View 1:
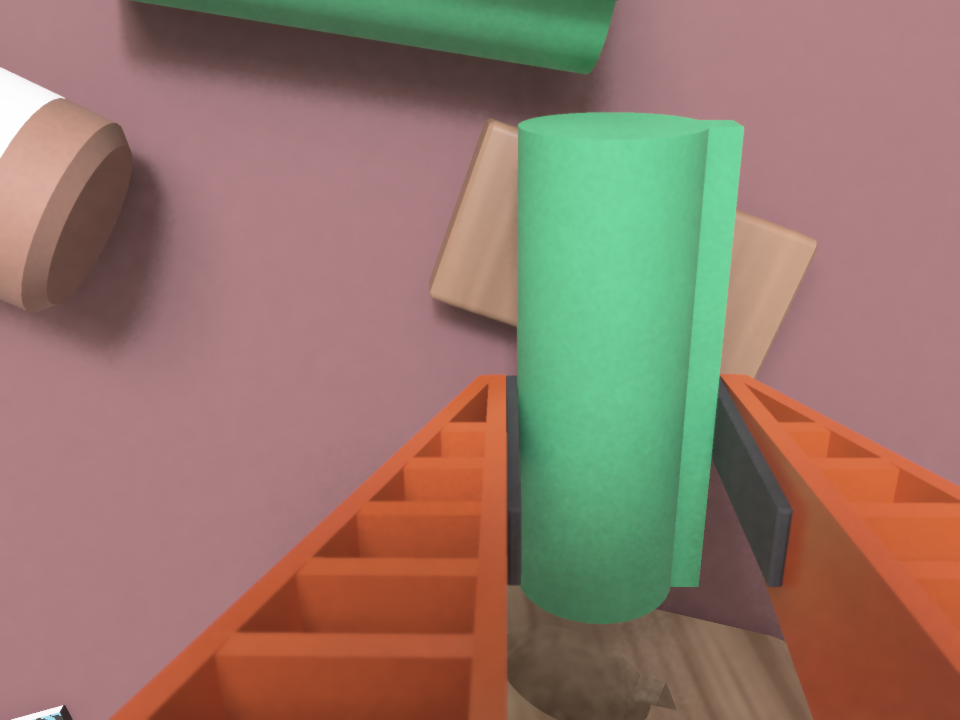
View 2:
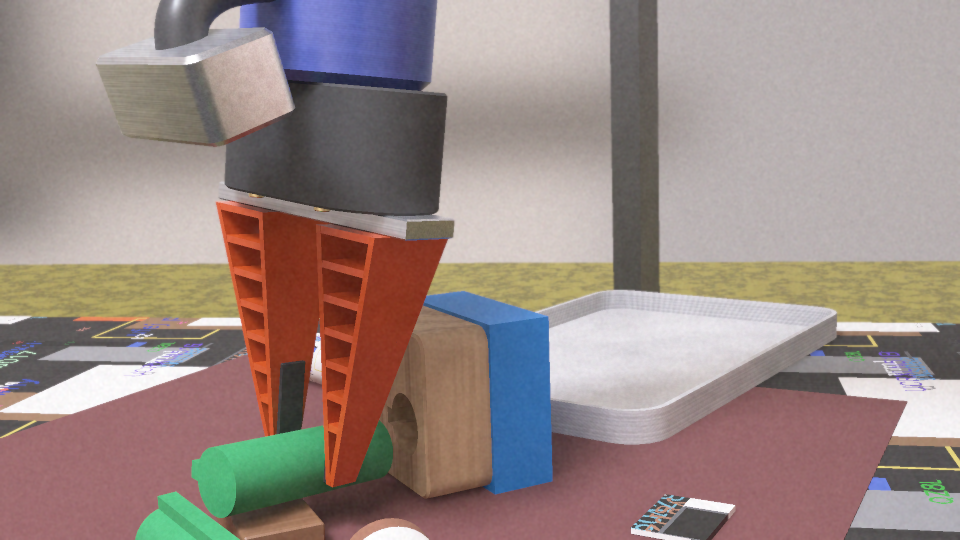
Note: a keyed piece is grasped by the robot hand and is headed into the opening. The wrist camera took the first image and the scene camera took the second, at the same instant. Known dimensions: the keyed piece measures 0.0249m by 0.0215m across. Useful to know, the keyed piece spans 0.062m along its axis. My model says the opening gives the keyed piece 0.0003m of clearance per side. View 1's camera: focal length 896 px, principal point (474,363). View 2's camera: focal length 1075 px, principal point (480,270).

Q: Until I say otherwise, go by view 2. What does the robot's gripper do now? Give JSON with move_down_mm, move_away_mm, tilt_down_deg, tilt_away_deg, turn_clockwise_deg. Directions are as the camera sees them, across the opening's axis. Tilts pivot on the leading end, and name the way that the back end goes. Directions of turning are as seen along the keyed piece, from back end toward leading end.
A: {"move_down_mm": -5.8, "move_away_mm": -1.6, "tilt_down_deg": -1, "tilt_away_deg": 18, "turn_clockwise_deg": -4}
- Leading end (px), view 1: (592,573)
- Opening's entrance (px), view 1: (574,674)
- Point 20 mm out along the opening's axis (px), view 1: (621,550)
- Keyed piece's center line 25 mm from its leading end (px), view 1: (599,414)
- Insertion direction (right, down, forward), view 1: [-0.28, 0.92, 0.28]
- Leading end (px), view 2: (372,447)
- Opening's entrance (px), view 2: (404,424)
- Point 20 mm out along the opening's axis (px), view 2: (350,434)
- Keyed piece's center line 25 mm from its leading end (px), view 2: (314,460)
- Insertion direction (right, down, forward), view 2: [0.88, -0.10, 0.46]
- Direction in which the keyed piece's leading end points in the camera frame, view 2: [0.70, -0.05, 0.72]
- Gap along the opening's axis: 12 mm
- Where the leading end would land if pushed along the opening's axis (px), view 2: (405,441)
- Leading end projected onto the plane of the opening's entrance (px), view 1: (565,647)

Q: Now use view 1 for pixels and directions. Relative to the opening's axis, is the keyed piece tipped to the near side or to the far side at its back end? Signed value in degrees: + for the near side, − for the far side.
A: 10.9

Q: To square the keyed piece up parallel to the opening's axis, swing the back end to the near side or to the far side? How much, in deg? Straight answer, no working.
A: 10.9° to the far side
